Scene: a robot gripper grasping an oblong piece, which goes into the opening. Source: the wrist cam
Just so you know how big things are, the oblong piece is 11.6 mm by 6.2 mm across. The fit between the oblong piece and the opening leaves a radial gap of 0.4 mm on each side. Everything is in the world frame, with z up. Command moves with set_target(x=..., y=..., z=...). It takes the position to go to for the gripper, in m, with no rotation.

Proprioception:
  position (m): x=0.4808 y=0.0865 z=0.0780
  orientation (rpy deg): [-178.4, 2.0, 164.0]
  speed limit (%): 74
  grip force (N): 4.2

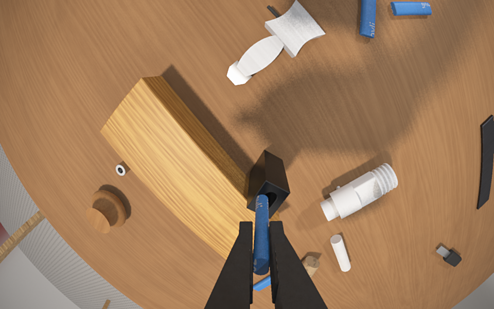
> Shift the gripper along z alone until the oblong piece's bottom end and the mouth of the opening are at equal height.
set_target(x=0.4808, y=0.0865, z=0.0705)

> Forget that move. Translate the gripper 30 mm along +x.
set_target(x=0.5108, y=0.0865, z=0.0780)
